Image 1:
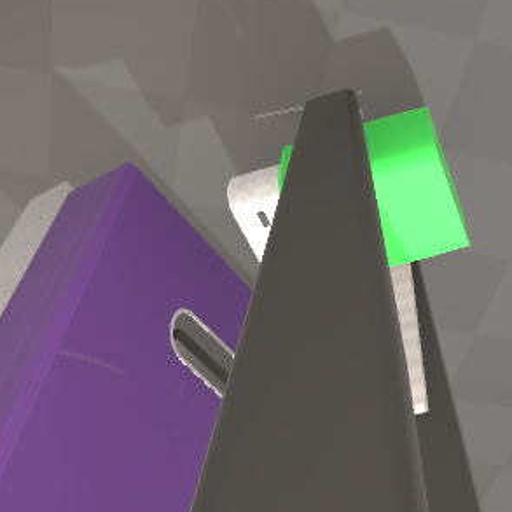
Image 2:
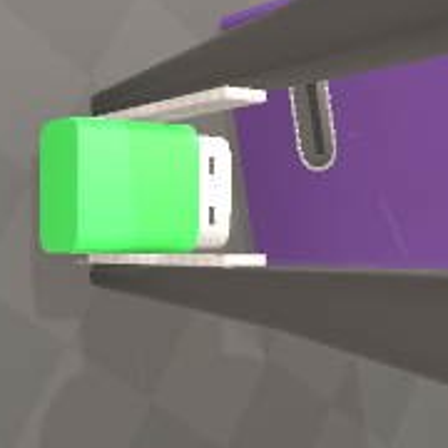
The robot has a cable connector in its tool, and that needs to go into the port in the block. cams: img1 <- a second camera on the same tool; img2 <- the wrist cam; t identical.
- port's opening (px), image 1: (213, 360)
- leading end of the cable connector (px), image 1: (252, 230)
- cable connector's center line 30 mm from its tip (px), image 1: (434, 179)
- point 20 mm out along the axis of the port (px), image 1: (321, 315)
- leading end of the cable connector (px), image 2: (217, 192)
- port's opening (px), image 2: (311, 110)
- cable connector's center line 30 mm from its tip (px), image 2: (69, 186)
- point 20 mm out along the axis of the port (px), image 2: (222, 125)
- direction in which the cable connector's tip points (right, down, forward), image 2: [0.87, 0.00, 0.49]
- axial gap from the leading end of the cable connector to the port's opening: 13.6 mm
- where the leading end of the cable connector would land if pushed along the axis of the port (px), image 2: (273, 179)
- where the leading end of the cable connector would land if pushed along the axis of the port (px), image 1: (184, 261)
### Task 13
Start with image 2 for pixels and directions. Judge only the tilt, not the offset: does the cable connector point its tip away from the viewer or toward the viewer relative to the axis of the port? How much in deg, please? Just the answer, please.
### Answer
0°
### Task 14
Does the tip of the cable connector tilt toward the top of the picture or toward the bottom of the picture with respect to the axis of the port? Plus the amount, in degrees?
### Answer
down, 12°
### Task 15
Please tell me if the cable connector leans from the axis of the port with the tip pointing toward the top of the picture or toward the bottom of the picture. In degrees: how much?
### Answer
down, 12°
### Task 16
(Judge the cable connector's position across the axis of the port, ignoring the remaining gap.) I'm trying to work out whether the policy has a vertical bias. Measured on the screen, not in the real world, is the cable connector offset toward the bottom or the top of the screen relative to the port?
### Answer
Bottom
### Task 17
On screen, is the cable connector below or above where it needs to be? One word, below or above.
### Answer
below
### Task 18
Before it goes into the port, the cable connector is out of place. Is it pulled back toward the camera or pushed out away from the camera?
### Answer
Pushed out
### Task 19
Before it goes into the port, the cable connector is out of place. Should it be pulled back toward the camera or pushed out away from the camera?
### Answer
Pulled back
